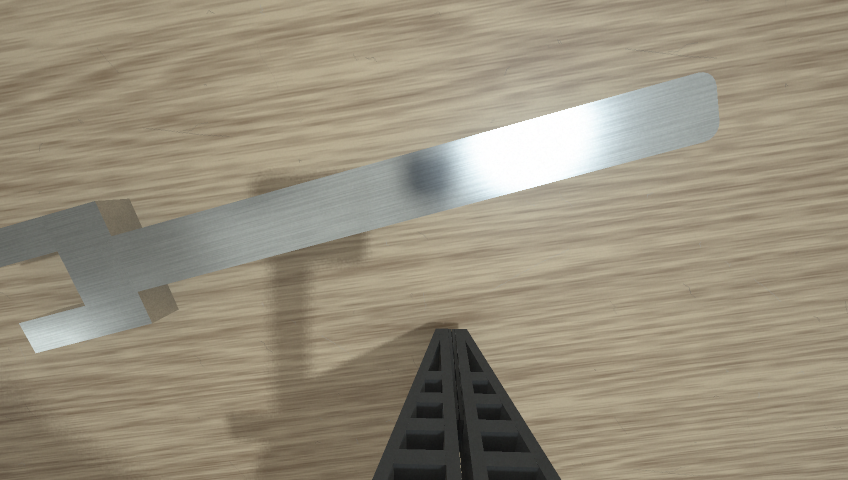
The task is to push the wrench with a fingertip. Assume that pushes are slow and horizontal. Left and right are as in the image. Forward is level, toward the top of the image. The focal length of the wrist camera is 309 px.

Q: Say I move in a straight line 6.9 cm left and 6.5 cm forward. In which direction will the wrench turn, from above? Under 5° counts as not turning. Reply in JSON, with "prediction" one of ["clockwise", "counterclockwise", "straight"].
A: {"prediction": "straight"}

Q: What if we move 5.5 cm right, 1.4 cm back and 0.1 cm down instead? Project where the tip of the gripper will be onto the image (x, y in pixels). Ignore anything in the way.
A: (581, 373)
